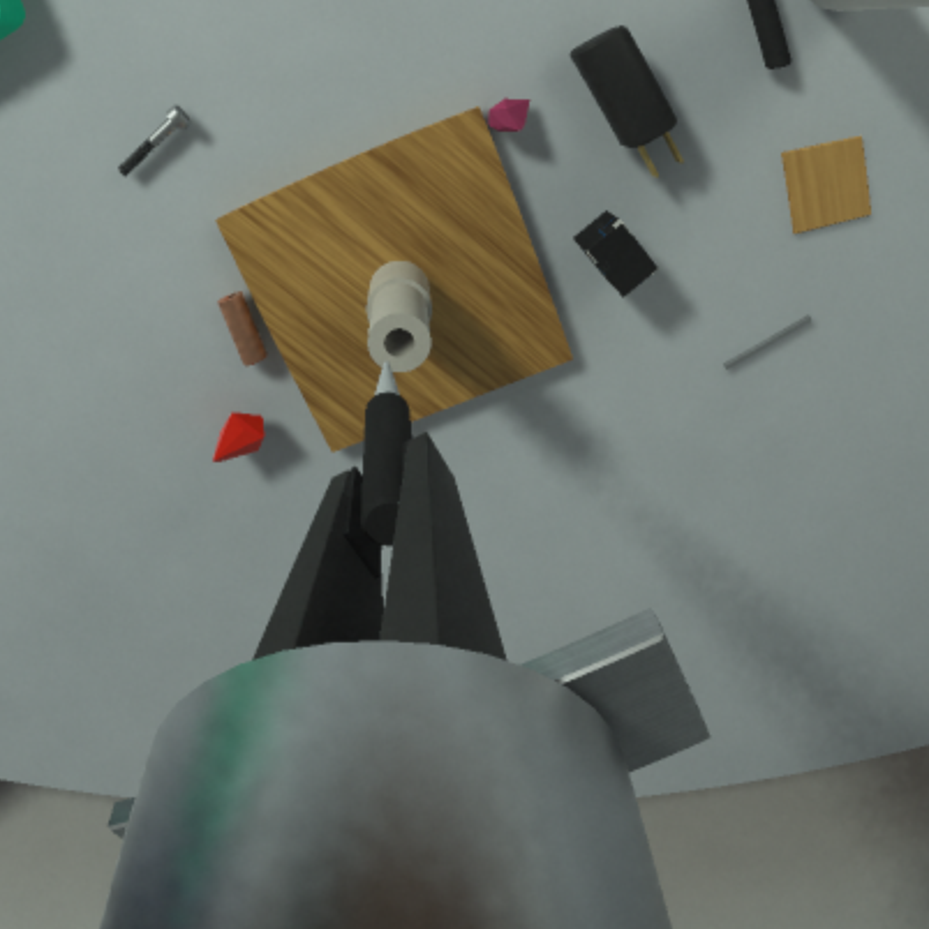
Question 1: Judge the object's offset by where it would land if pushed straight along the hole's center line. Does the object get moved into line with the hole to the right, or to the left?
right

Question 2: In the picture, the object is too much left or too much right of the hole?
Too much left
